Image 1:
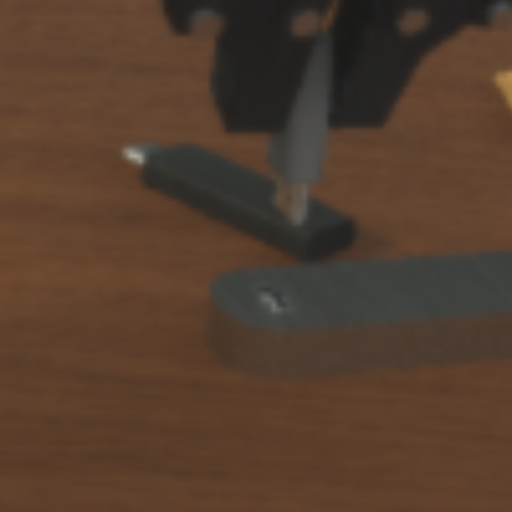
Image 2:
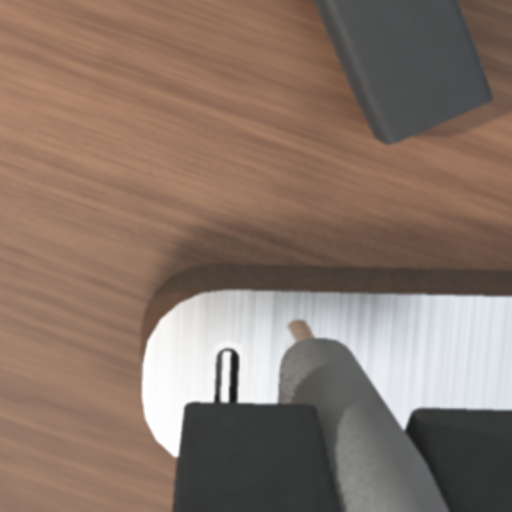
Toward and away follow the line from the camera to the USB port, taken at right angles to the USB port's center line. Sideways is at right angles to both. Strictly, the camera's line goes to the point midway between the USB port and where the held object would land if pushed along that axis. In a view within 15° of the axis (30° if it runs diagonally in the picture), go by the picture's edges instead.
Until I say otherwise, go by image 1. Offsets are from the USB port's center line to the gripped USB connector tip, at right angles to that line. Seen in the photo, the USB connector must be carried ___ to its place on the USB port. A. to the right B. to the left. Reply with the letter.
B
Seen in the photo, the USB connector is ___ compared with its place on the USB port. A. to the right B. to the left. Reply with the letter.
A
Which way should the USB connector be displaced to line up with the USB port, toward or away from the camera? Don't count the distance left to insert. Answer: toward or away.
toward
